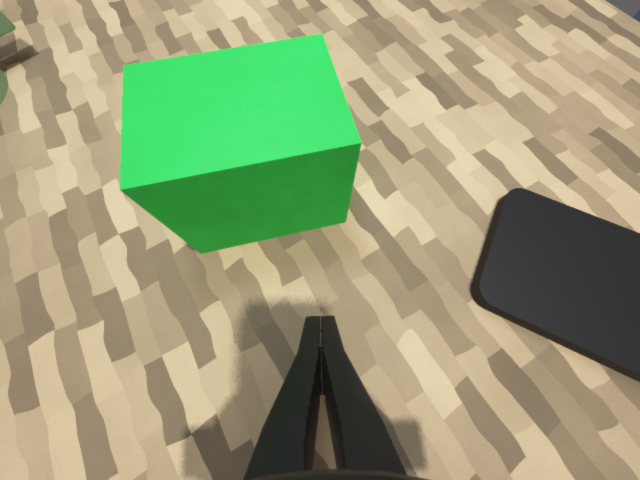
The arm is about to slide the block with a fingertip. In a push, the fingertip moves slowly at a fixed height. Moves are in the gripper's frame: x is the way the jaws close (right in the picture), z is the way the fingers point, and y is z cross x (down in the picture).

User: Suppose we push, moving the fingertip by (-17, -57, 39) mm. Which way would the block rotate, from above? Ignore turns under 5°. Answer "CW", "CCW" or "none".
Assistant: CCW
